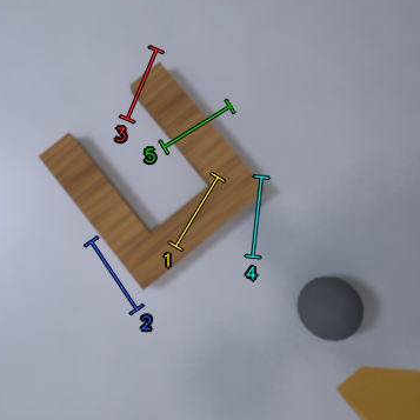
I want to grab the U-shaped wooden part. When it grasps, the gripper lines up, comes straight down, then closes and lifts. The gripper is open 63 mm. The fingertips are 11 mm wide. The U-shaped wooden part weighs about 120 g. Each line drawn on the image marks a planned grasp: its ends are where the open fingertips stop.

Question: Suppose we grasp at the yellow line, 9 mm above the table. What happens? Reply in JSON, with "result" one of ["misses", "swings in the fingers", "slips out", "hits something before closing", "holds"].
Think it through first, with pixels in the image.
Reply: Open fingertips: [175, 246] and [217, 177]
Way in: a finger hits the U-shaped wooden part at [226, 178].
Answer: {"result": "hits something before closing"}
